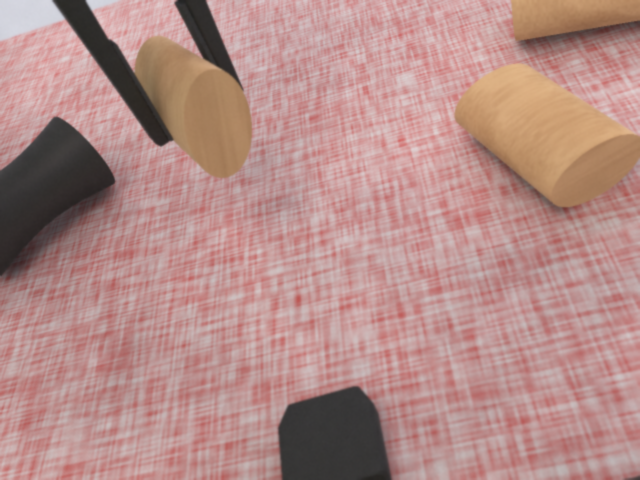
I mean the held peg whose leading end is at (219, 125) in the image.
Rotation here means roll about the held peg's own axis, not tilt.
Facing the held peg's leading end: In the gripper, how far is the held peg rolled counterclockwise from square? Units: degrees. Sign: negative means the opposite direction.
-18
